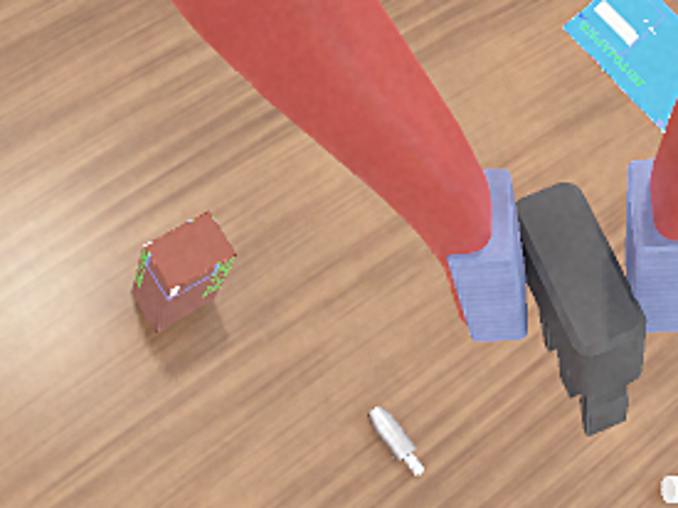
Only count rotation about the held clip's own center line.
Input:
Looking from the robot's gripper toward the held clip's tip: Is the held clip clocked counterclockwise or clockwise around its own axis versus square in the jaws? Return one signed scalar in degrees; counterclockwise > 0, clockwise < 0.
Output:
20.7
